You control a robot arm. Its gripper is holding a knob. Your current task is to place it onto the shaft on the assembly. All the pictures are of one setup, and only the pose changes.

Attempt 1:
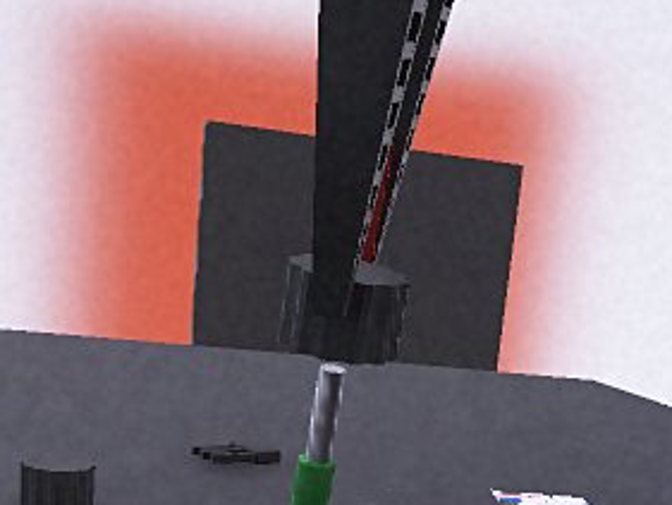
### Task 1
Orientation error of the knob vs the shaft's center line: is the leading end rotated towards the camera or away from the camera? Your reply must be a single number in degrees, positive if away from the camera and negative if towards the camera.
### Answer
0.0

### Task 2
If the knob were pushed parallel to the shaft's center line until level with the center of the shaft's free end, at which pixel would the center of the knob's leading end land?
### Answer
[332, 368]

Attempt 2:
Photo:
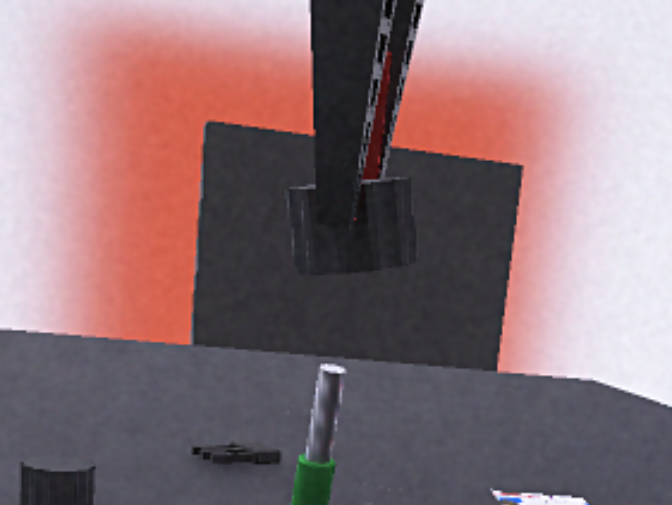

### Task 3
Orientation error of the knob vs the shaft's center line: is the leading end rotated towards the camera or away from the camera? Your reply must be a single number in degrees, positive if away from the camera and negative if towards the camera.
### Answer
-4.7

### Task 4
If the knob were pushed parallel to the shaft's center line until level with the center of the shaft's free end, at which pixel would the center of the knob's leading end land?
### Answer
[338, 369]

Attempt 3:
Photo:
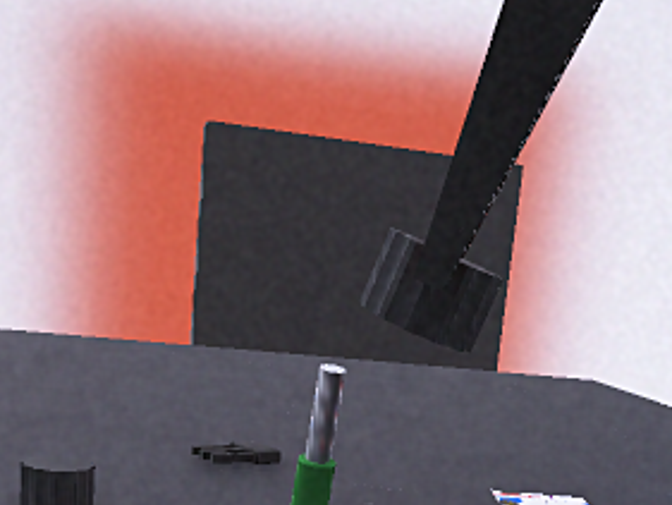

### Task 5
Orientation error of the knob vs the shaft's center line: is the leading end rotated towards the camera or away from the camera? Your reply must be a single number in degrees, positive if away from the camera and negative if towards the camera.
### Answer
-6.2

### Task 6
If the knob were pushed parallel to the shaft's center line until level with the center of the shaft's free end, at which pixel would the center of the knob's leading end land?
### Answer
[404, 381]

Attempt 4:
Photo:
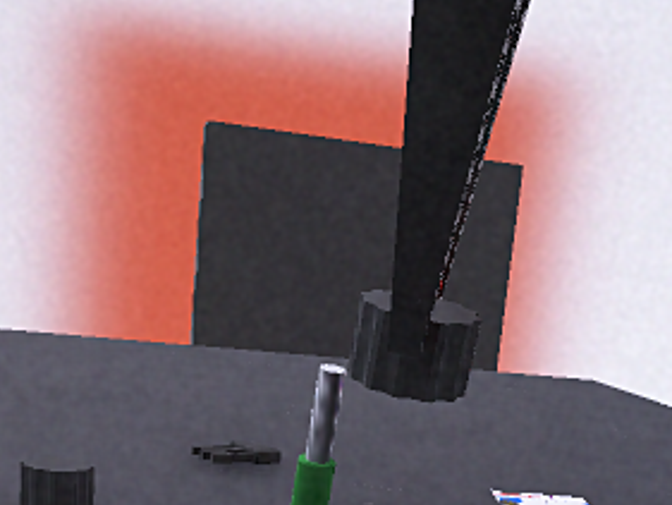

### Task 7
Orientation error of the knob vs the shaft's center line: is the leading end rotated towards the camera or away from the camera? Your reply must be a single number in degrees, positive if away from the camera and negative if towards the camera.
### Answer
0.0

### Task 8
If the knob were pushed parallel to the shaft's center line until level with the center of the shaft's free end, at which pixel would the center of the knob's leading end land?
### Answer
[405, 385]

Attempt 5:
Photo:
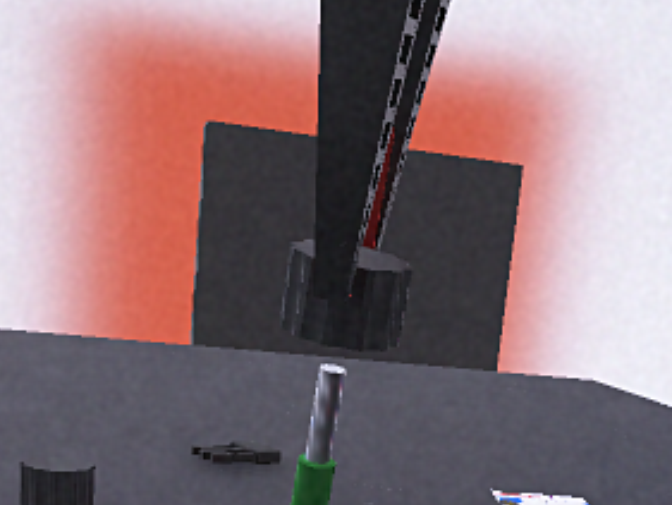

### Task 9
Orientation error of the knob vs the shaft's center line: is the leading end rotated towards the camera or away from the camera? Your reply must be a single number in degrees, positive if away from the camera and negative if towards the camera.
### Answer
0.0

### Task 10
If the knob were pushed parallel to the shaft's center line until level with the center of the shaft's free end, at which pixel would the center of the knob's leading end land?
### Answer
[332, 368]

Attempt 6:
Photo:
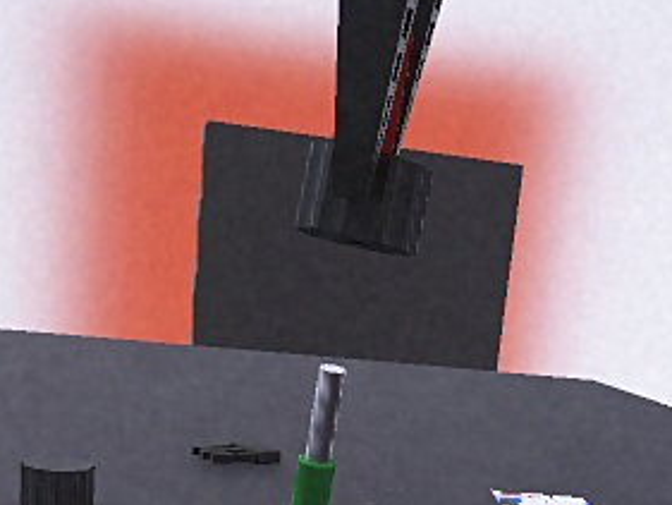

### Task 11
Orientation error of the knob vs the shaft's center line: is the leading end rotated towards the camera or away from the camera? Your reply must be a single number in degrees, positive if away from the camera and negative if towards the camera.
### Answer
-14.4

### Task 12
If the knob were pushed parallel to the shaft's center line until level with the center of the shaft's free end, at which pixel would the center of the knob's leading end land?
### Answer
[333, 368]

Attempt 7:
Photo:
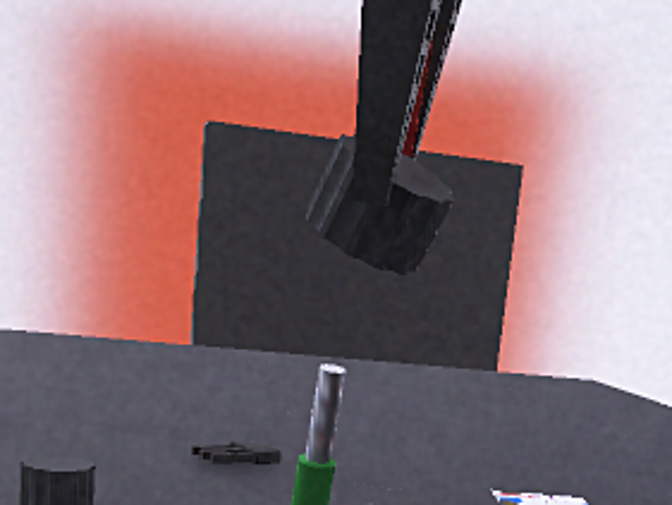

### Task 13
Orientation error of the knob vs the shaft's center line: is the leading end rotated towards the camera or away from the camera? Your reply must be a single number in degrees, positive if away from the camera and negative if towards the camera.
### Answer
9.4

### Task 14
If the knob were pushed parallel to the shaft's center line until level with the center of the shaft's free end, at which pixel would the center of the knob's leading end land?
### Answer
[339, 367]
